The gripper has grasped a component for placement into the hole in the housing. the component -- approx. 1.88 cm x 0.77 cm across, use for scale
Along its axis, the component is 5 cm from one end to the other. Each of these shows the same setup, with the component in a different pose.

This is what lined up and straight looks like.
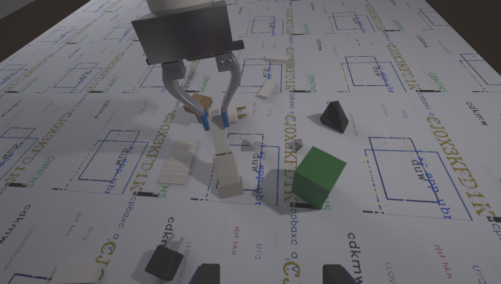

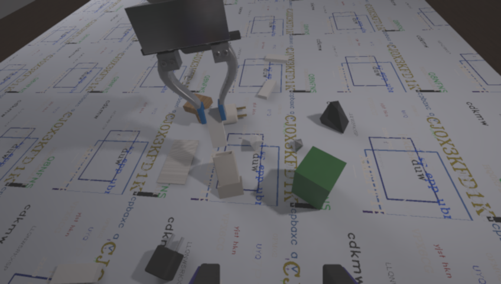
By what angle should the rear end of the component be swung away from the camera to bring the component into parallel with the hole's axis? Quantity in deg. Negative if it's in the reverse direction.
0
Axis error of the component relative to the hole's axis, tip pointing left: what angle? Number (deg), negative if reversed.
0

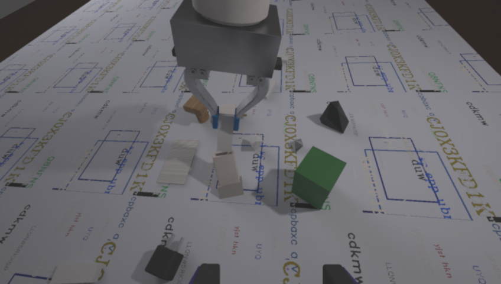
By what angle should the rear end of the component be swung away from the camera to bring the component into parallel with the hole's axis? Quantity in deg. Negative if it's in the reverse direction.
16
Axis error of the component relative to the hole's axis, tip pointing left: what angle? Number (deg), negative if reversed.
14

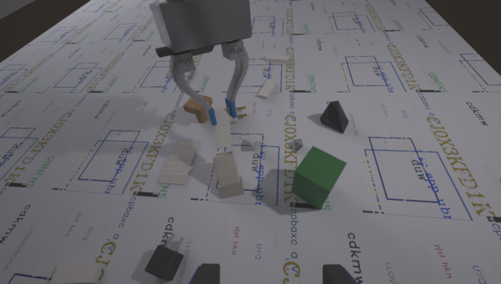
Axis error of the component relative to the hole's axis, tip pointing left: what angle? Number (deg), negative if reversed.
8

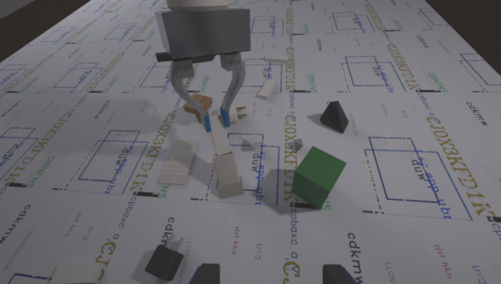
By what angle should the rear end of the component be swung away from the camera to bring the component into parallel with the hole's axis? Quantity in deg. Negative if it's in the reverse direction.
-3
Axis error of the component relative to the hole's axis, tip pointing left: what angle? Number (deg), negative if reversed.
-1

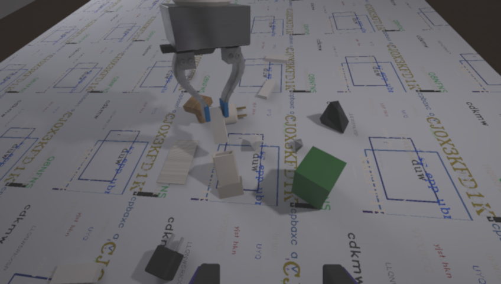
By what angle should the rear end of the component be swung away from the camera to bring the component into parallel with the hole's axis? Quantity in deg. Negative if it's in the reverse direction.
0
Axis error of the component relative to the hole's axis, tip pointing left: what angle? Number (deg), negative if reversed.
0

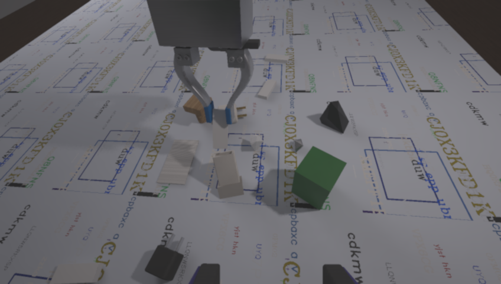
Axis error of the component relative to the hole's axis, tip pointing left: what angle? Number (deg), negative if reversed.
12

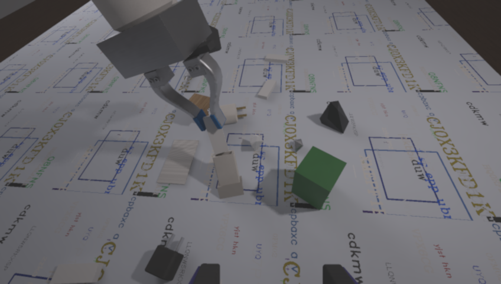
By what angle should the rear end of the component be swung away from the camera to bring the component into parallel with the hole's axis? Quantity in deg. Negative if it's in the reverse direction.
3
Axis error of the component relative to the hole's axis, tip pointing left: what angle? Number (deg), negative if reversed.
-5
